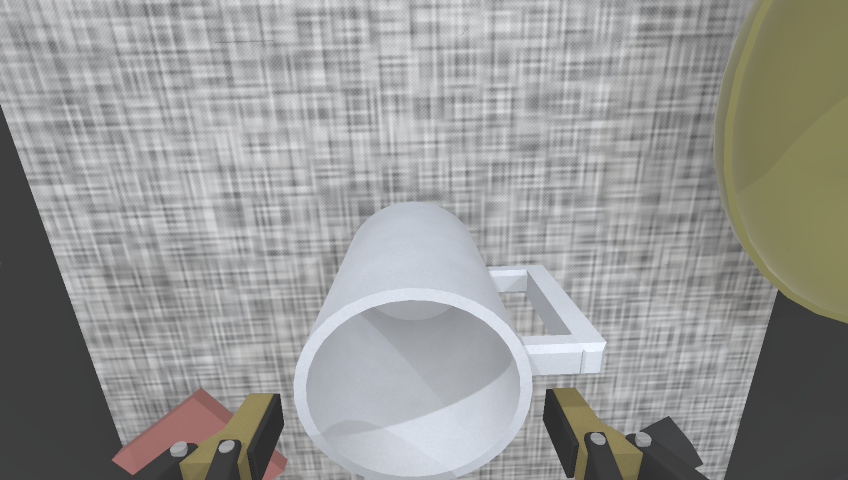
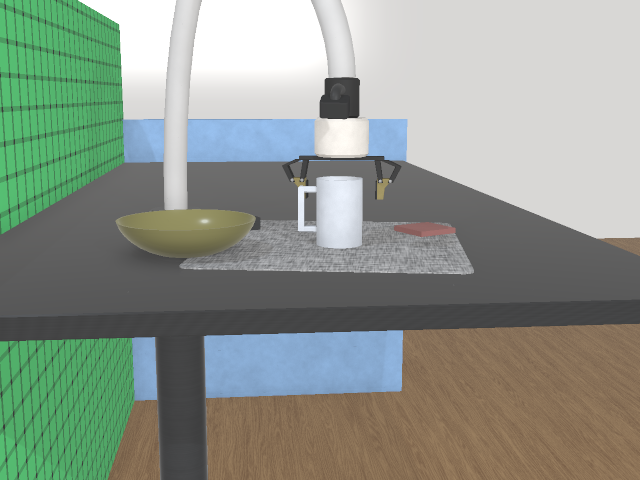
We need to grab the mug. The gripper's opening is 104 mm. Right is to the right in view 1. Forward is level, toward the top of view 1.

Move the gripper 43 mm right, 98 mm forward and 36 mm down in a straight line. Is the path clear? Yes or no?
No
